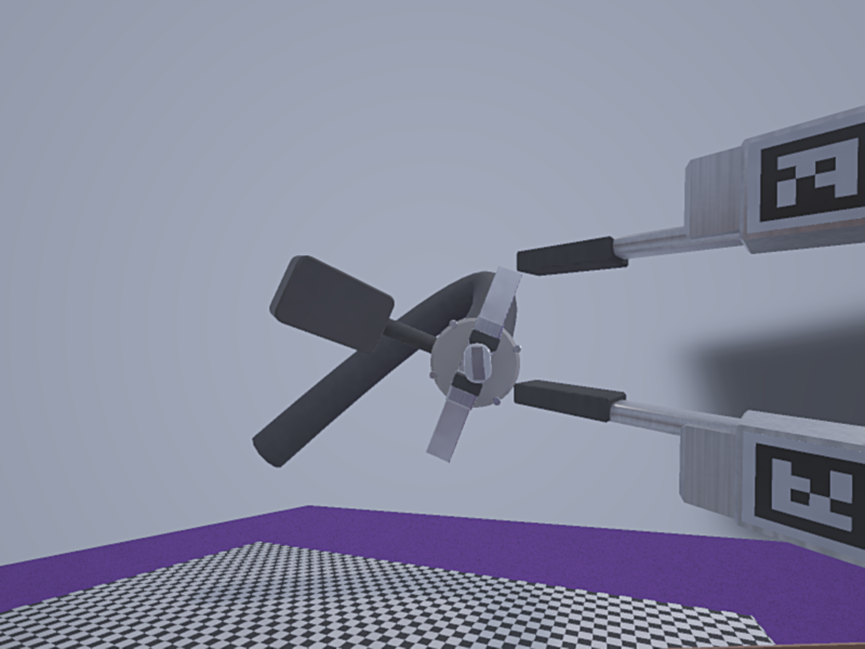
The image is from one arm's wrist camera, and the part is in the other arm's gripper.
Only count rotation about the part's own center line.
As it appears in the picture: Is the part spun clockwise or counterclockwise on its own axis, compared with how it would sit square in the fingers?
counterclockwise
